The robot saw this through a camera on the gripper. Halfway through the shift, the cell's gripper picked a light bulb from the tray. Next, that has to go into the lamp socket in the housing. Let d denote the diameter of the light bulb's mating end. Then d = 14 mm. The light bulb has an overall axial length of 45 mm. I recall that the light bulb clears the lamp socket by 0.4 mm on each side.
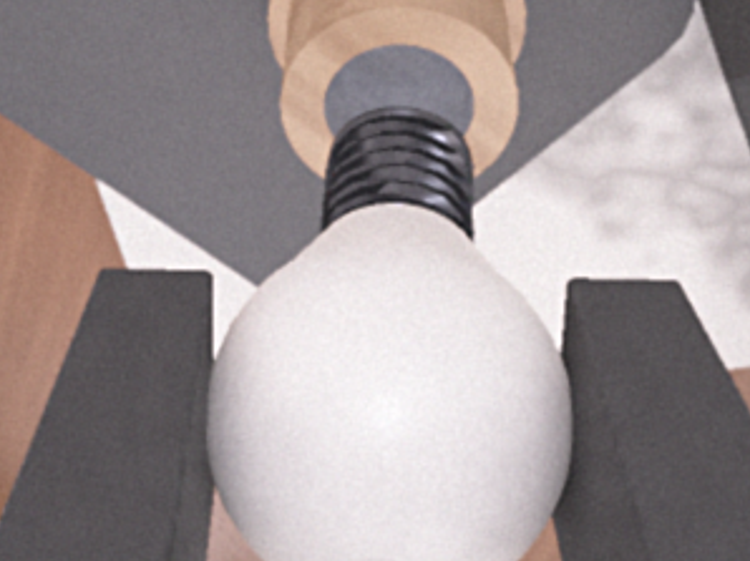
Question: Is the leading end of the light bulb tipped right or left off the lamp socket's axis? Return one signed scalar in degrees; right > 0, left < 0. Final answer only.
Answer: 3
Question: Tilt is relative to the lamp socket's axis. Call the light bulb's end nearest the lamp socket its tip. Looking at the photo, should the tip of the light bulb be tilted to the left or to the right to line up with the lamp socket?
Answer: To the left.
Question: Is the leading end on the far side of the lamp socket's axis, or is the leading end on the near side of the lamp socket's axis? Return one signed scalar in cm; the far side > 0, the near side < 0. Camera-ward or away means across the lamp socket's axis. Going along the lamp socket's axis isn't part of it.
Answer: 0.09
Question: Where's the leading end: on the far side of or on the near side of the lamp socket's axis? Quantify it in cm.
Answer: far side, 0.09 cm
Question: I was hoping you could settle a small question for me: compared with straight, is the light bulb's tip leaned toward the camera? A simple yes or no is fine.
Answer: Yes
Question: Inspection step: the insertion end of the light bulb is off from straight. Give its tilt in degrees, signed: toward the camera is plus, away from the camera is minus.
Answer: 3°
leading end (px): (400, 160)
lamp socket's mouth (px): (398, 107)
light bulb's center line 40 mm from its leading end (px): (383, 514)
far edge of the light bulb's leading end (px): (401, 213)
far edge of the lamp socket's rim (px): (400, 167)
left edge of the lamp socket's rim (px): (323, 109)
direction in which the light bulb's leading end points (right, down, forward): [0.07, -0.59, 0.80]
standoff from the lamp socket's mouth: 0.73 cm
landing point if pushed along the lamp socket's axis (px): (399, 114)
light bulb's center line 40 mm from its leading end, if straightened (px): (409, 499)
